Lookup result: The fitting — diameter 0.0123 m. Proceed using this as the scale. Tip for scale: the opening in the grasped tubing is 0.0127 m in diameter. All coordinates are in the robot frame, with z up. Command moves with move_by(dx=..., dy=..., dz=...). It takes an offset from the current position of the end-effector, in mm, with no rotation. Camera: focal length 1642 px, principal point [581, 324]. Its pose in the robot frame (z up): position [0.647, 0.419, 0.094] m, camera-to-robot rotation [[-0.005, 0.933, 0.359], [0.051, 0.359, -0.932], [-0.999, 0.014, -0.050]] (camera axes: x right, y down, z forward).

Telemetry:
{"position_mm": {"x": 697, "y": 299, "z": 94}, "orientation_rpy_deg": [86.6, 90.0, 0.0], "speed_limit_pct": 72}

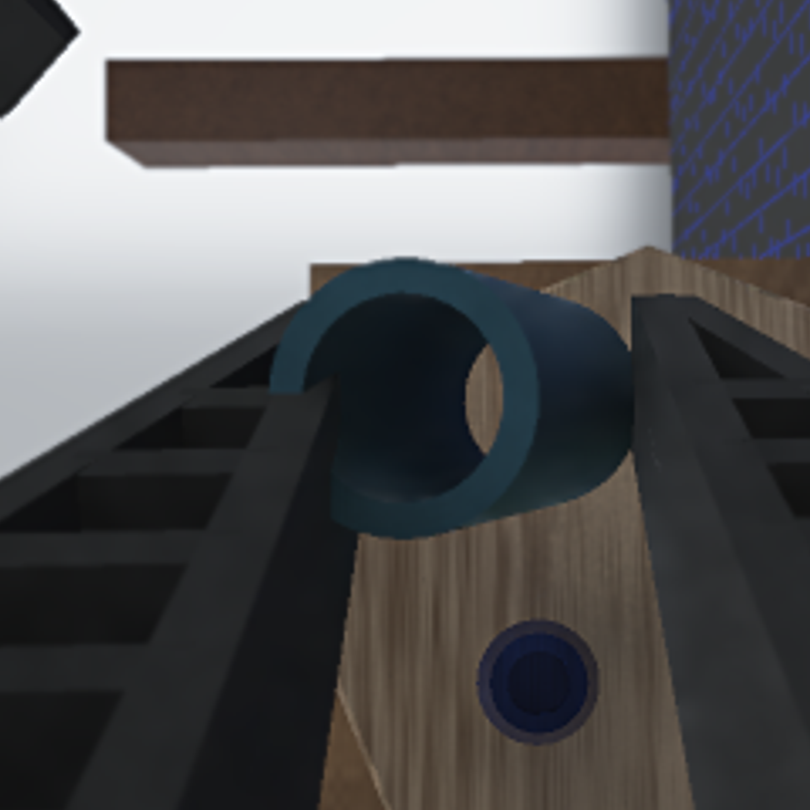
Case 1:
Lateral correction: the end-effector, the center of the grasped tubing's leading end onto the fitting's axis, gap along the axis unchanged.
move_by(dx=20, dy=12, dz=0)
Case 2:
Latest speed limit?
72%
